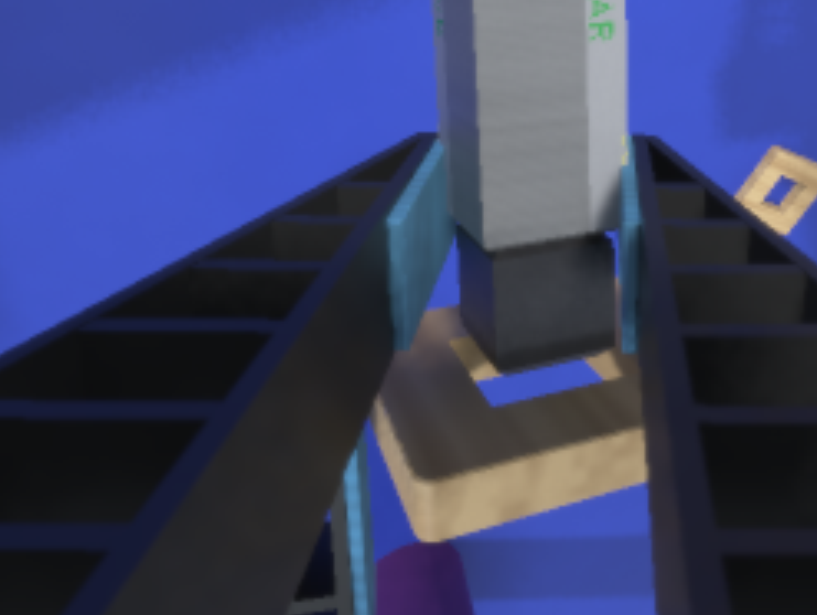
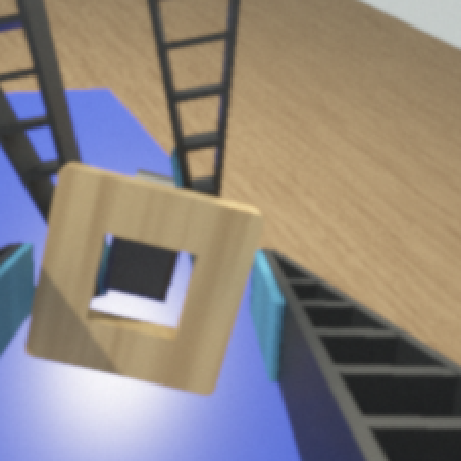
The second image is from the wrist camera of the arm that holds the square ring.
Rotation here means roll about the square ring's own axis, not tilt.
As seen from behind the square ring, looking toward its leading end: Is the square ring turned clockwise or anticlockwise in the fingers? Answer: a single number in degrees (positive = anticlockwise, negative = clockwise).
-13
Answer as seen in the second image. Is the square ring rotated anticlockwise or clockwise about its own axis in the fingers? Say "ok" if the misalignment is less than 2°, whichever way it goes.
clockwise
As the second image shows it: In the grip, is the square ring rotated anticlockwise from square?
no
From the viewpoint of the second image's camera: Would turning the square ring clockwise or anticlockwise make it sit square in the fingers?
anticlockwise
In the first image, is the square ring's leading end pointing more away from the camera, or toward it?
toward
